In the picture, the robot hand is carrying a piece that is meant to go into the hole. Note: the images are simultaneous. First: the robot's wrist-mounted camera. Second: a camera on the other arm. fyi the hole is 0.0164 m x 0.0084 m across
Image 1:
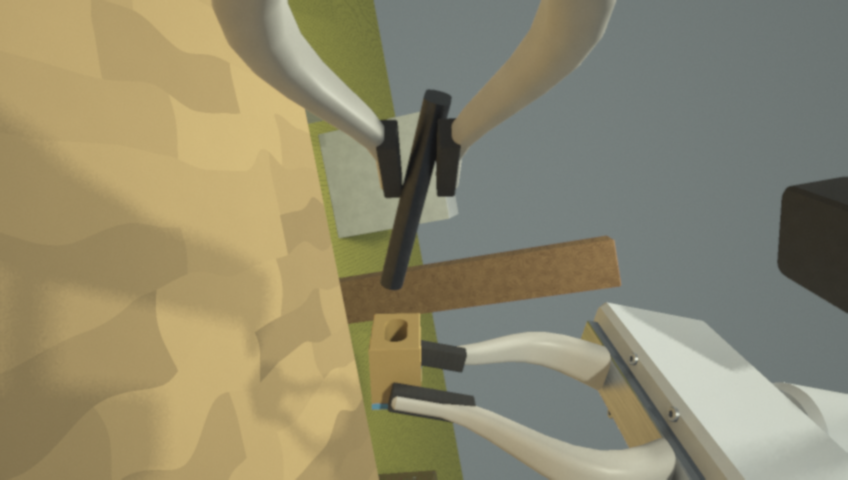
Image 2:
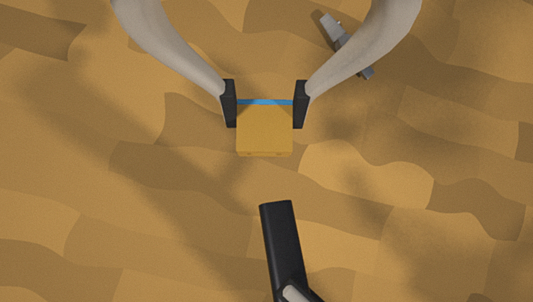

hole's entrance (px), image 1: (395, 329)
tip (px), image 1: (392, 276)
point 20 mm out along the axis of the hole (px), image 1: (393, 278)
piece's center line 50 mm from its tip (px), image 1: (428, 133)
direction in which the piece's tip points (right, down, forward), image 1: [-0.23, 0.85, 0.48]
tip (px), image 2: (275, 203)
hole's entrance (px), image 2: (264, 154)
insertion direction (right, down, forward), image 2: [0.01, -0.99, 0.16]
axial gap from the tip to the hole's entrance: 22.8 mm
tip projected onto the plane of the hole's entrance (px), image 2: (275, 154)
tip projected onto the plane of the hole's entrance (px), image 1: (395, 337)
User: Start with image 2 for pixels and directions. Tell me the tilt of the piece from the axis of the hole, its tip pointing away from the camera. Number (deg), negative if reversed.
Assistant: 15
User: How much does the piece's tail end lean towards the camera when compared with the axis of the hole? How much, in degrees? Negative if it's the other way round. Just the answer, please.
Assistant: 15
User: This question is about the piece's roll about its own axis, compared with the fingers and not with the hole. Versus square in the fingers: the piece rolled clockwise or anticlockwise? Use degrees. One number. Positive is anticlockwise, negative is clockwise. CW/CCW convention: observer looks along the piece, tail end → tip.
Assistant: -6
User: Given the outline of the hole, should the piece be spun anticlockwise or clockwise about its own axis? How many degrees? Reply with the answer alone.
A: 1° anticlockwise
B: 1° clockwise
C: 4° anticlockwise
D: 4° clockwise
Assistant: C
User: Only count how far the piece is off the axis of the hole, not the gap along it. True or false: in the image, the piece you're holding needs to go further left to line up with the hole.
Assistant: True
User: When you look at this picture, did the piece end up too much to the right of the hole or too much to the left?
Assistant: right
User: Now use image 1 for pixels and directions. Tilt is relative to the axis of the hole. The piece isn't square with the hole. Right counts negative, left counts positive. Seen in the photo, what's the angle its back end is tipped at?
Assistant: -14°
